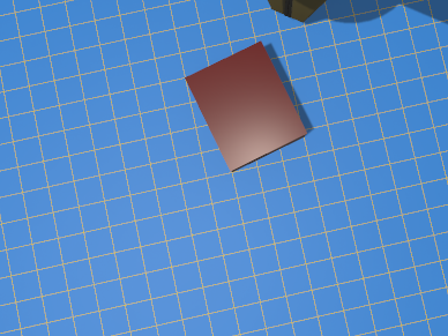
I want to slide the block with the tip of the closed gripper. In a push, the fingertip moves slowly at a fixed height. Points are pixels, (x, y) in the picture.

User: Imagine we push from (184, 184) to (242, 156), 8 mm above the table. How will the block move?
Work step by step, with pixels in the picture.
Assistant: In the picture, it goes mostly right.
The center of mass is at (246, 108).
The push's line passes below the center of mass.
Pushing right, below the center of mass, turns it counterclockwise.
Answer: It slides, and turns counterclockwise by about 25° (seen from above).
